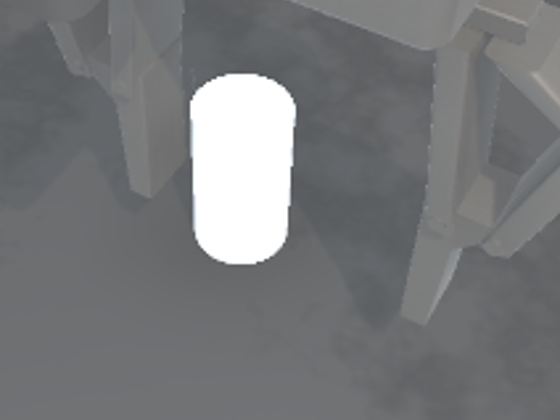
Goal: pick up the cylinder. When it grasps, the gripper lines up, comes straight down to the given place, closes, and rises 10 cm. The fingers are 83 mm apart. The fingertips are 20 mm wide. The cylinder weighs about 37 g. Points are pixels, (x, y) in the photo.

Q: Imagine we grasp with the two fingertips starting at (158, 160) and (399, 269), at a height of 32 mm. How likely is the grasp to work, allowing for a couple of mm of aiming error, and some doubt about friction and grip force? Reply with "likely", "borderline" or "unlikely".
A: borderline
